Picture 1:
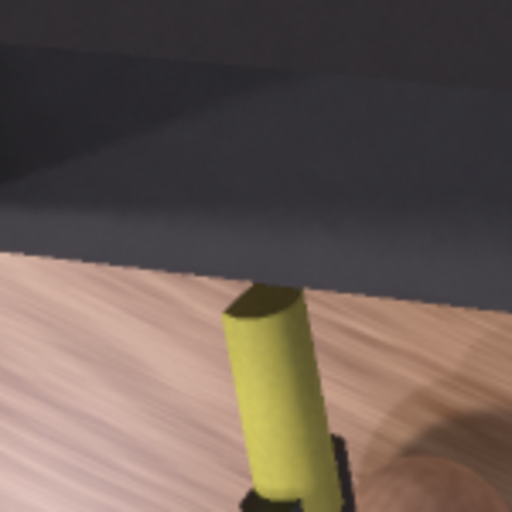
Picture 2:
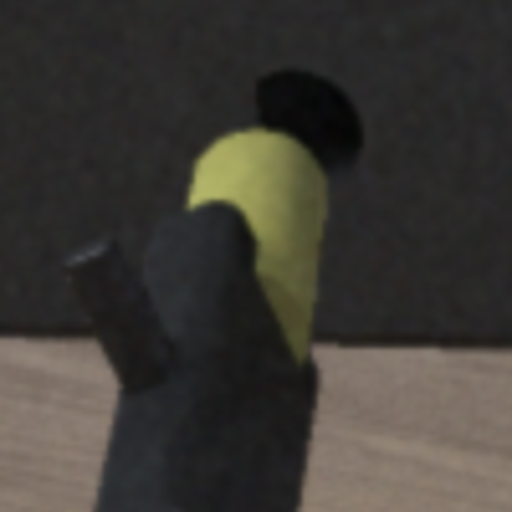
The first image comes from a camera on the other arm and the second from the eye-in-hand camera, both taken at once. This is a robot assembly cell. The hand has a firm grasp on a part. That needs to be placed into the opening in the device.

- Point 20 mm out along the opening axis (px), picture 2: [190, 294]
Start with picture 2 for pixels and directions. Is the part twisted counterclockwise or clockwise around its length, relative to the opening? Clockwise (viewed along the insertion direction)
Counterclockwise
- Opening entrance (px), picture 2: [297, 132]
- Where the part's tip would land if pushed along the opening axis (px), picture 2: [297, 133]
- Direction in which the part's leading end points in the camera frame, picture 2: [-0.13, -0.24, 0.96]
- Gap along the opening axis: 8 mm
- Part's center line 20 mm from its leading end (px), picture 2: [227, 357]
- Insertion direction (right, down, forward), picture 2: [0.06, -0.27, 0.96]
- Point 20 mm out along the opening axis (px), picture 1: [259, 435]
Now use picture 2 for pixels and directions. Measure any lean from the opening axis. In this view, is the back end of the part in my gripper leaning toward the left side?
No
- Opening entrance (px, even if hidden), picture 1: [261, 202]
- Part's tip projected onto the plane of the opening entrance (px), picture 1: [261, 202]
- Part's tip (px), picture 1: [260, 297]
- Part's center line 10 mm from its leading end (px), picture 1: [283, 415]
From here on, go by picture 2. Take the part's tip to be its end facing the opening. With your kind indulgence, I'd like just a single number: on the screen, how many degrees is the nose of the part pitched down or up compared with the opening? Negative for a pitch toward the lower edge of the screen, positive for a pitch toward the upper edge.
-2°
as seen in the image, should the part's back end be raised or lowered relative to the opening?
it should be lowered.
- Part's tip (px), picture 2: [257, 192]
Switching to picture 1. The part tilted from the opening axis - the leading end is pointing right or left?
Left
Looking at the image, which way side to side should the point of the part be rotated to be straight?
Right
